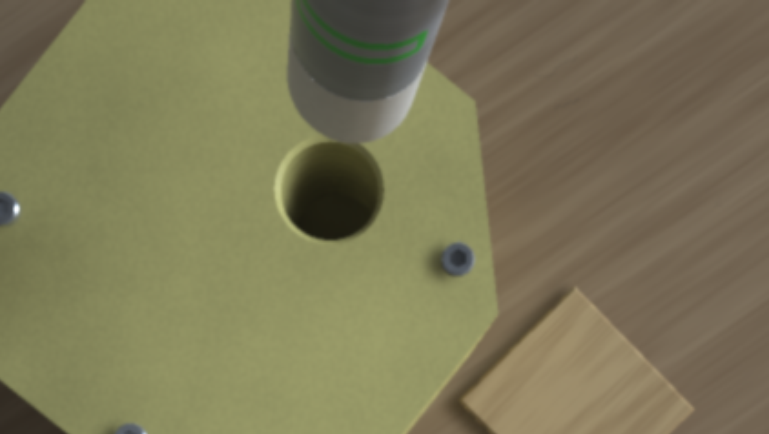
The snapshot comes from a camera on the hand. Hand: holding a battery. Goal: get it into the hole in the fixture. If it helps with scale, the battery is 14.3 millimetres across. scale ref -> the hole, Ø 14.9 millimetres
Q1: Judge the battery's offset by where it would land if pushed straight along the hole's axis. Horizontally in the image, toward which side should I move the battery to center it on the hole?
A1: The left.
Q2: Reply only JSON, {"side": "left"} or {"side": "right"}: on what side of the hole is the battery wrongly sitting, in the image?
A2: {"side": "right"}
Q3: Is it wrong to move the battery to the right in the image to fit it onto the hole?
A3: Yes
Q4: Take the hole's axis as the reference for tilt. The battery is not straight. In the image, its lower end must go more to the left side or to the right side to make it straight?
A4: right
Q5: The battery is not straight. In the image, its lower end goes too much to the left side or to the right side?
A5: left
